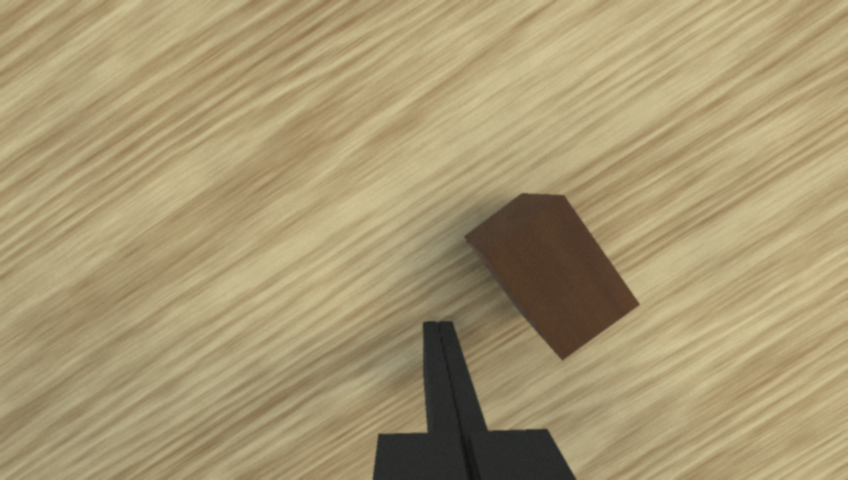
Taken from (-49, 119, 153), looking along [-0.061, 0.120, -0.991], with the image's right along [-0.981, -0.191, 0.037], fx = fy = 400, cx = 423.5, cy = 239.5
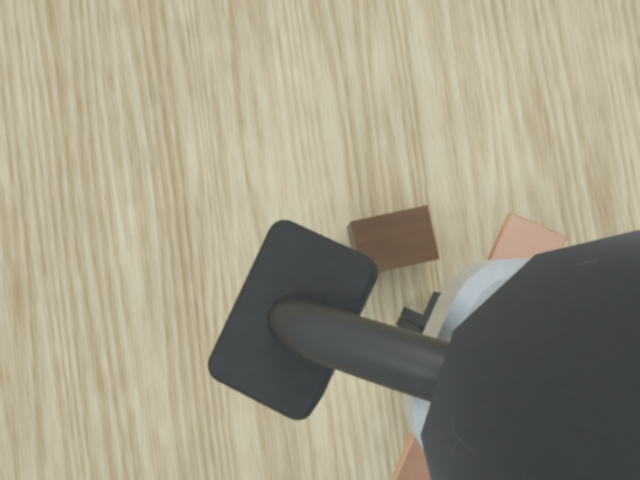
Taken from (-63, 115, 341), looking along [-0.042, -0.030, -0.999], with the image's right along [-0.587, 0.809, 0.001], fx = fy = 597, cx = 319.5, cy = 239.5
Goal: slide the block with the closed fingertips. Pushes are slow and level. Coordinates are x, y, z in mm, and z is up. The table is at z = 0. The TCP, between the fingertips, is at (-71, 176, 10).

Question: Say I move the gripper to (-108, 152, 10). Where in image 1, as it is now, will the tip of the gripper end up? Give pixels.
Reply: (547, 307)

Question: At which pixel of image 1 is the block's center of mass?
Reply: (539, 265)

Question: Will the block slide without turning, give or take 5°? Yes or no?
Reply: No

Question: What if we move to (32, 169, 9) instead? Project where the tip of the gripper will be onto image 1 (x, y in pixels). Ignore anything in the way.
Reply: (161, 281)
